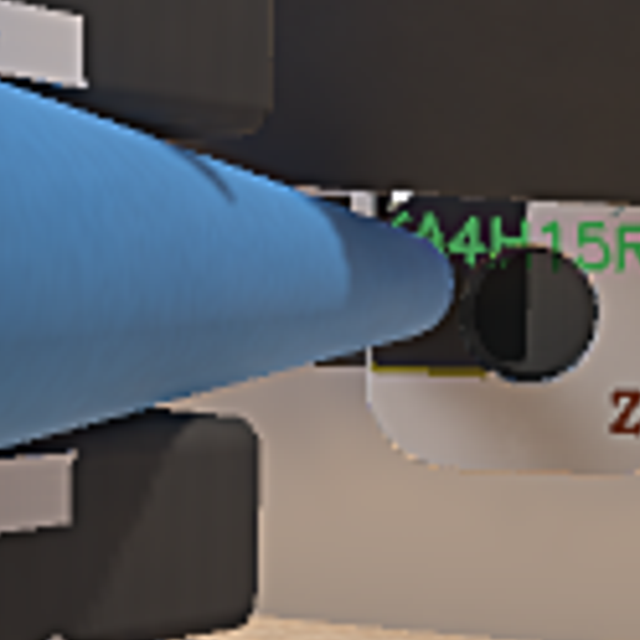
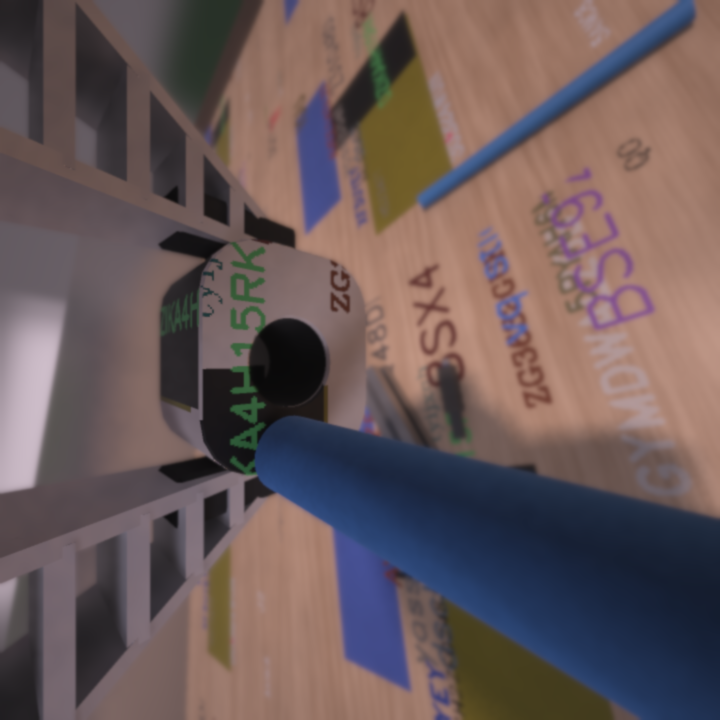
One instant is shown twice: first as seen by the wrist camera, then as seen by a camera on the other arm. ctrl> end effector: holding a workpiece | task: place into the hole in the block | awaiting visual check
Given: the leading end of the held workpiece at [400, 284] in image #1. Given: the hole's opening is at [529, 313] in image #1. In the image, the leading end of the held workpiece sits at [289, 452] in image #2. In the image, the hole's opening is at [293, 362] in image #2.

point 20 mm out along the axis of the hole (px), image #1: [523, 316]
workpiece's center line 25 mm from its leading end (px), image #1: [364, 282]
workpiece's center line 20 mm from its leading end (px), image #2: [413, 503]
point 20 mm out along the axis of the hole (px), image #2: [404, 363]
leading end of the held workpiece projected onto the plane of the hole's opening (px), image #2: [279, 448]
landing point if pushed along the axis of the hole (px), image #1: [403, 284]
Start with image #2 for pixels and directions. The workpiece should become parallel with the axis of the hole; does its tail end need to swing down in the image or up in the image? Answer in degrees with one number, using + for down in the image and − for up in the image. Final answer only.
0
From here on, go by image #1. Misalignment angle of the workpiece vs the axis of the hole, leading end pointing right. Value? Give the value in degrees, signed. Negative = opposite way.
0
